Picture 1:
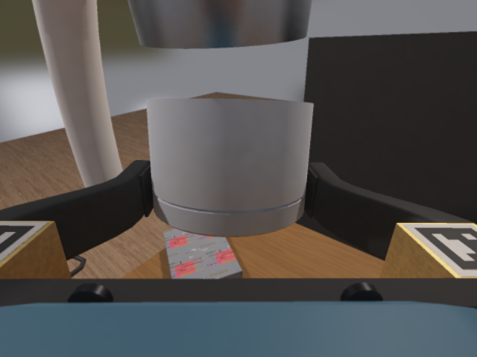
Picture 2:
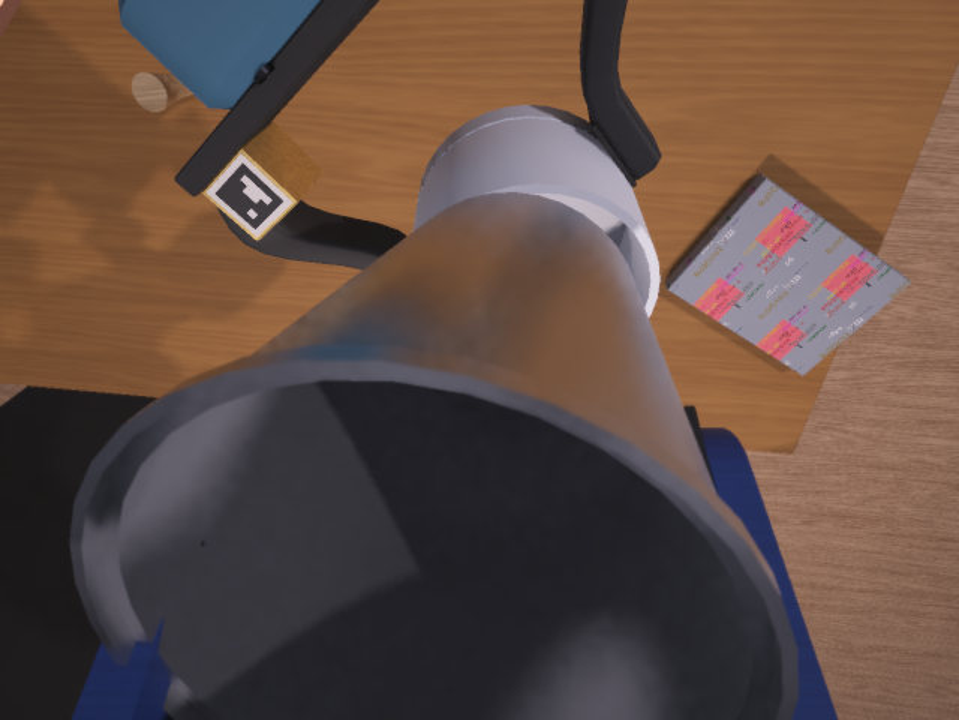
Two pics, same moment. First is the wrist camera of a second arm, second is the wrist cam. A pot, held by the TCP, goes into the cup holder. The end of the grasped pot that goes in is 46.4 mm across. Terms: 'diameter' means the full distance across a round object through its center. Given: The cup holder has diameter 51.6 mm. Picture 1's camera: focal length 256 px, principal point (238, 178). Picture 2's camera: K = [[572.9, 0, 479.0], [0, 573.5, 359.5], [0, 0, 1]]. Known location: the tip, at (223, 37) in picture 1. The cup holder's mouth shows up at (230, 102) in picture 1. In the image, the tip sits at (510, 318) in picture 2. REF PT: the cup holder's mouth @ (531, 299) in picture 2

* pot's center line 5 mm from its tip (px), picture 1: (222, 17)
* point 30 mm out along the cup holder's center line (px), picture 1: (231, 4)
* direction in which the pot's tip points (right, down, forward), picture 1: [0.04, 0.83, 0.55]
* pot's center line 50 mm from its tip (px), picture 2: (457, 502)
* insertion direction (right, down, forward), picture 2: [0.00, -0.71, 0.70]
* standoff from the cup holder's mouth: 18 mm
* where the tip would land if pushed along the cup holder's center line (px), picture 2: (507, 262)
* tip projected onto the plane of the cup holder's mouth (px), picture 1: (223, 101)

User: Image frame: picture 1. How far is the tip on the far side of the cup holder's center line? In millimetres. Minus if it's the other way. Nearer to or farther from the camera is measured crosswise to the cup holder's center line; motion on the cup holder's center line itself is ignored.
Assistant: -11

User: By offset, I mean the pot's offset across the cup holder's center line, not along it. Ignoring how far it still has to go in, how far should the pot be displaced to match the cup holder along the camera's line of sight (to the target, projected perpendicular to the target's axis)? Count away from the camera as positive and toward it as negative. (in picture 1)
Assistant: +11 mm

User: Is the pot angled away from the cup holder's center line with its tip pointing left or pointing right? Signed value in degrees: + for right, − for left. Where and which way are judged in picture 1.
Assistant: 4

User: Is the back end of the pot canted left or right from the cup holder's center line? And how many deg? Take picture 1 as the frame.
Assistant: left, 4°

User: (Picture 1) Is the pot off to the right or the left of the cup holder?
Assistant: It's off to the left.

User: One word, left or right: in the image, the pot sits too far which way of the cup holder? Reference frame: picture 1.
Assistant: left

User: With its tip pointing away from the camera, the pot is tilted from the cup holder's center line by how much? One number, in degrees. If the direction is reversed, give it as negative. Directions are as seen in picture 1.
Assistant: 19

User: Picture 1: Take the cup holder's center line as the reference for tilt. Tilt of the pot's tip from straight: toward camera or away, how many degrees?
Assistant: Away, 19°
